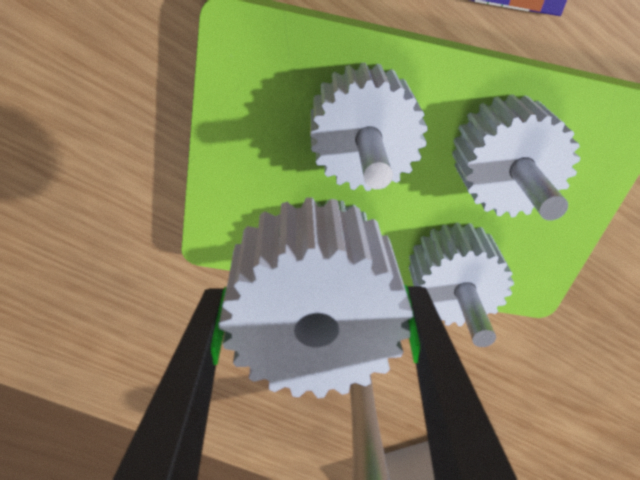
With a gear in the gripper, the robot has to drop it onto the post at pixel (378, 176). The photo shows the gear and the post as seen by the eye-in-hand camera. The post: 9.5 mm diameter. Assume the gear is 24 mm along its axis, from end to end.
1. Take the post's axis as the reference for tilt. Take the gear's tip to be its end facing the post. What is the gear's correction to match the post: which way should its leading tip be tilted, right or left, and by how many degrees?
Right, 2 degrees
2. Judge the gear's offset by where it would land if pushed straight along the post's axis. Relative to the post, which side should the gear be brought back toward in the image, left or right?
Right
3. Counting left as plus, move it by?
-22.2 mm
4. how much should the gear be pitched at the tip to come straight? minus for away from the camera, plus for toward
+3°
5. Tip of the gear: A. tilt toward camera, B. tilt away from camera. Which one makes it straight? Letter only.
A
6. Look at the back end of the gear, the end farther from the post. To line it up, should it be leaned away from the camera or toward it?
Away
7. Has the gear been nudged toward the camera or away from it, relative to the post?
Away from it
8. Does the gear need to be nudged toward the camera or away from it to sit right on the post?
Toward it
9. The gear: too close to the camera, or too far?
Too far
